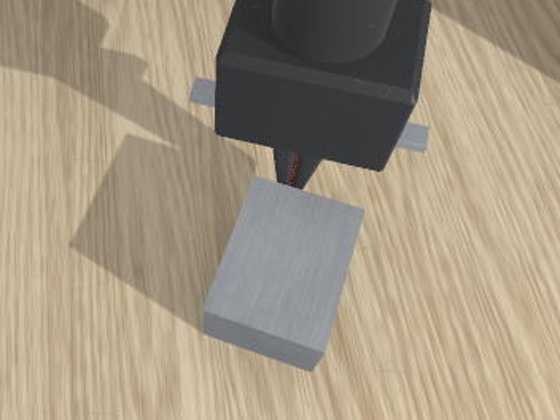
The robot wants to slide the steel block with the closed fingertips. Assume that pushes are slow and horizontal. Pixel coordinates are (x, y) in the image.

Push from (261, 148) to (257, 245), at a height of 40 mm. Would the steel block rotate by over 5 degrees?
Yes
